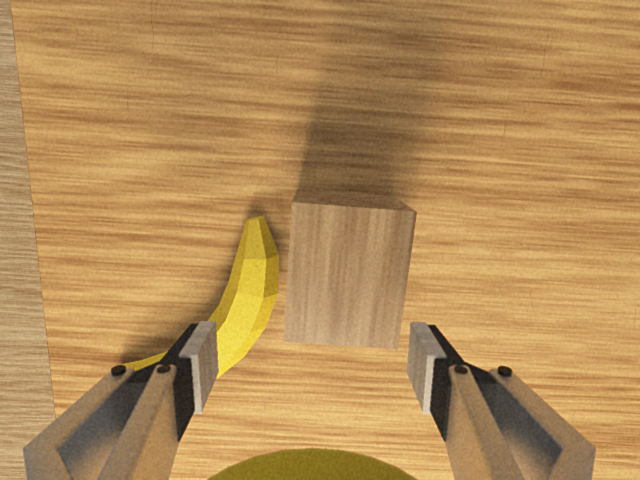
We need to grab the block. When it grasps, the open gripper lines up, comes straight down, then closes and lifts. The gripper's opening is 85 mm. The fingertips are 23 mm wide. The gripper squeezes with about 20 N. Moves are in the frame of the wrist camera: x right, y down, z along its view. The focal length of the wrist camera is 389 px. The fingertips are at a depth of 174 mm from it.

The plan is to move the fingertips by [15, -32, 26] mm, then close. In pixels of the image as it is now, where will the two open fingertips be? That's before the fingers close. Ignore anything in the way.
[260, 270] and [425, 271]

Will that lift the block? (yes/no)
yes

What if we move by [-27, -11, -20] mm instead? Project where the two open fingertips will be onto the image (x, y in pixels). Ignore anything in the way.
[136, 333] and [352, 333]

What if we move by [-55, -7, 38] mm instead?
[134, 315] and [290, 316]

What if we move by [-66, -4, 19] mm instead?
[93, 329] and [266, 329]

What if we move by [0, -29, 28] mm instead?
[232, 276] and [395, 277]

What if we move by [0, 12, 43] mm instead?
[238, 347] and [390, 348]
